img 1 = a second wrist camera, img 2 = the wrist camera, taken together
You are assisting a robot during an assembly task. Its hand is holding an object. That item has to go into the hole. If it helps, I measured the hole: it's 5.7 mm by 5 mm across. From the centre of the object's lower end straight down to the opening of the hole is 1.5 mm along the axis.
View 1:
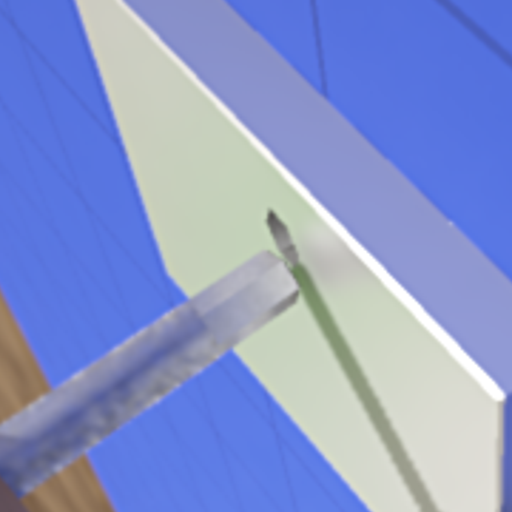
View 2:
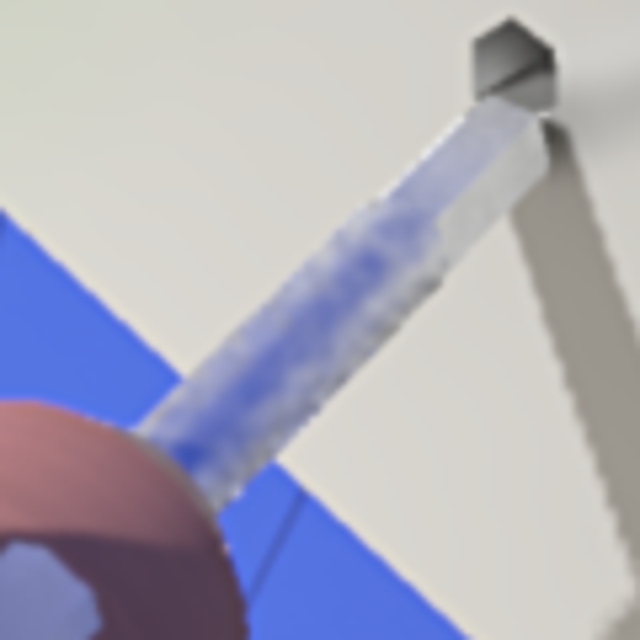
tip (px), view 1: (283, 274)
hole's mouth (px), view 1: (282, 239)
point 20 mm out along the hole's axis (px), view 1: (81, 329)
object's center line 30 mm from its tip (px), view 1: (9, 462)
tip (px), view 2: (505, 141)
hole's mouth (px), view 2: (513, 74)
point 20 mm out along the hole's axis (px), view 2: (233, 244)
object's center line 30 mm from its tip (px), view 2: (154, 494)
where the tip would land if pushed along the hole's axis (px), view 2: (524, 129)
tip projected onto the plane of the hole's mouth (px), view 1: (296, 268)

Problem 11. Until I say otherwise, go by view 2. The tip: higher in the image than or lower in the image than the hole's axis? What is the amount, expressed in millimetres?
lower, 2.6 mm

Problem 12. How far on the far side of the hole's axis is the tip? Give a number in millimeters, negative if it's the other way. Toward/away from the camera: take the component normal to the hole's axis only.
1.0

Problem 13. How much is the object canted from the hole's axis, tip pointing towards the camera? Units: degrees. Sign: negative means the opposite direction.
-3

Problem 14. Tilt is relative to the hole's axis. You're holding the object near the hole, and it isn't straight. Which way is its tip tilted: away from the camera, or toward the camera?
away

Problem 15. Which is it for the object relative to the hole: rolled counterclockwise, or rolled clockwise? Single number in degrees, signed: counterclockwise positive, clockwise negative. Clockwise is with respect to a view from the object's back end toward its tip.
8

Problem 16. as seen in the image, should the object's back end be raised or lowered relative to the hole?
it should be raised.

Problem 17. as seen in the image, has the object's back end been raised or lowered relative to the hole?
it's been lowered.

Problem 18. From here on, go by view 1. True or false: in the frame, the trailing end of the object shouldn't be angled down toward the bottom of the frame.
True
